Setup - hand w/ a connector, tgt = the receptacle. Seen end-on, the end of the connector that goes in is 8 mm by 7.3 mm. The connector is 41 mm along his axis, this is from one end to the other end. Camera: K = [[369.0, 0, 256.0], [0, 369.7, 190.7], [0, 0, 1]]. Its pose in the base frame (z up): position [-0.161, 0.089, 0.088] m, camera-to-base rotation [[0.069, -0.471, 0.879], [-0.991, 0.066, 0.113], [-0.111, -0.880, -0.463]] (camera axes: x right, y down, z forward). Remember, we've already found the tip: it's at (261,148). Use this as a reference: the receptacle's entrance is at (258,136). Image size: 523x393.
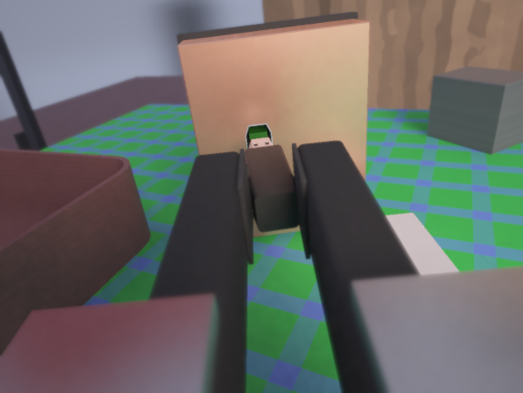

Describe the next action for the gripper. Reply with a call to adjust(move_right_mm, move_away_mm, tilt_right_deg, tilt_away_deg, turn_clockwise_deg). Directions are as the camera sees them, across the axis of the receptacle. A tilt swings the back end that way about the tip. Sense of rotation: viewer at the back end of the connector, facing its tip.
adjust(0.3, -0.2, 0, 0, 0)
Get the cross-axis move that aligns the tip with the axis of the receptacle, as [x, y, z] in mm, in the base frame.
[0.0, -0.3, 0.2]
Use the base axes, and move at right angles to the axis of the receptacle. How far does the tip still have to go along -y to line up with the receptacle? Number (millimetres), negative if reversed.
0.3
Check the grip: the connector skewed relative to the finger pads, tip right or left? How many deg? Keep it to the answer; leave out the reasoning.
4° left
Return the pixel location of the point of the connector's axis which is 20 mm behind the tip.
(267,174)
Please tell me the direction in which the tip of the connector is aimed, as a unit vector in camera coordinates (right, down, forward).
[-0.08, -0.46, 0.89]
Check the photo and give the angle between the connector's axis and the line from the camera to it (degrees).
21
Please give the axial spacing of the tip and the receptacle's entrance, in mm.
11.6
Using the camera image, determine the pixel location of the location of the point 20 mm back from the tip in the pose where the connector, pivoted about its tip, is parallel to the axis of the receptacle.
(267,174)
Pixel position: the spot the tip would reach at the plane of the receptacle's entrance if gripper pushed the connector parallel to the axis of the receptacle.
(258,137)
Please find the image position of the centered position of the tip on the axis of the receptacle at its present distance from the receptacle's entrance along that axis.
(261,147)
